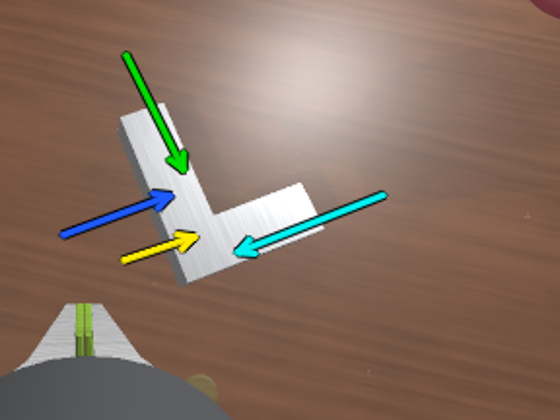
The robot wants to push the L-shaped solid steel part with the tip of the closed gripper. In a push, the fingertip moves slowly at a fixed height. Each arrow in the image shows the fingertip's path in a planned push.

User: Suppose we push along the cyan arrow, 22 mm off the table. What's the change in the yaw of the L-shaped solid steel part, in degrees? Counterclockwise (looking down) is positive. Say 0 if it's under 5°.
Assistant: -28
